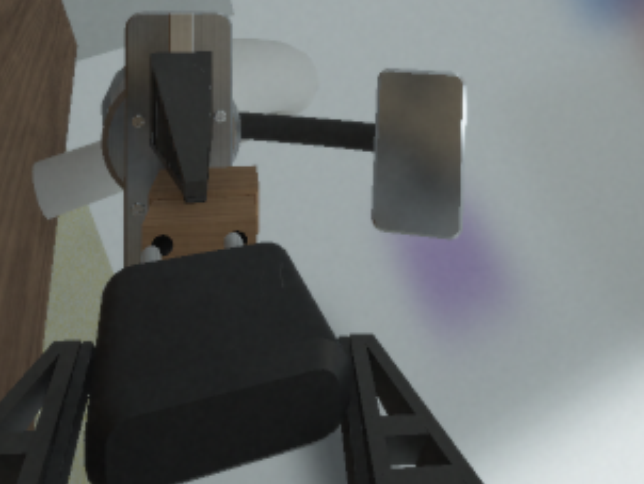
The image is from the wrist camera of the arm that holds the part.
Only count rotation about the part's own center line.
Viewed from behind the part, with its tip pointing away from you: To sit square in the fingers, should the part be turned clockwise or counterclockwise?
Clockwise
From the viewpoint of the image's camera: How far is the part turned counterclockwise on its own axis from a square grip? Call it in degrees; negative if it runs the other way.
5
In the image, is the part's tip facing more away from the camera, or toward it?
Away
